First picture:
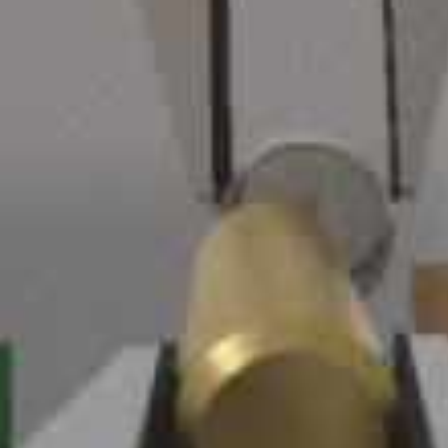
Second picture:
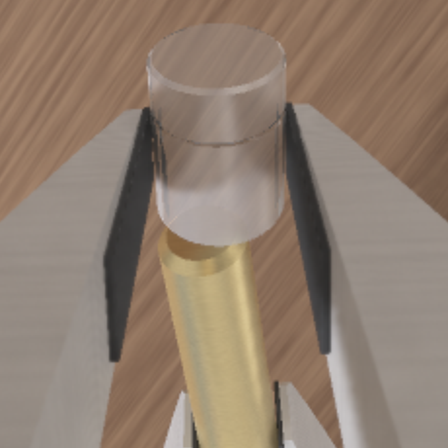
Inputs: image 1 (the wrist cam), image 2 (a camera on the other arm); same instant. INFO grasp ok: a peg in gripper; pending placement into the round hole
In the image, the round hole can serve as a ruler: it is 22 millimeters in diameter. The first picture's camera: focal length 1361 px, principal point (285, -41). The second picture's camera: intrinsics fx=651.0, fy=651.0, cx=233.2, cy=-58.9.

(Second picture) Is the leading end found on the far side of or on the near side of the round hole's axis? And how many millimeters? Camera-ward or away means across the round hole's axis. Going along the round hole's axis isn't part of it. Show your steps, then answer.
Leading end at (201, 231), round hole at (220, 196)
Gap along the axis ≈ 11.6 mm
Pushed straight in, it lands at (199, 186)
Its miss has a component of 11.7 px to the far side
Scale that way ≈ 3.56 px/mm
Offset = 11.7 / 3.56 = 3.3 mm
Answer: 3.3 mm to the far side

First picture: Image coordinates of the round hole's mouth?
(304, 231)

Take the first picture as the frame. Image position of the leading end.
(268, 271)

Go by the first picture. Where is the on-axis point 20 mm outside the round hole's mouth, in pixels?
(295, 257)

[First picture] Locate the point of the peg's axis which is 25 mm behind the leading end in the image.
(274, 313)

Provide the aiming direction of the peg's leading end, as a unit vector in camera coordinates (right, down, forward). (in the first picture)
[-0.04, 0.04, 1.00]

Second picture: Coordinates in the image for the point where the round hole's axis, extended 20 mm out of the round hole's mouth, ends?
(223, 275)

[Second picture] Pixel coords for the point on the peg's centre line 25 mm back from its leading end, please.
(217, 321)

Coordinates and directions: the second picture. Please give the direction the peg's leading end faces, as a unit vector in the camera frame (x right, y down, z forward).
[-0.12, -0.93, -0.34]

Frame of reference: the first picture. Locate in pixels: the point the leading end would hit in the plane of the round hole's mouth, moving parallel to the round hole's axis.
(275, 255)
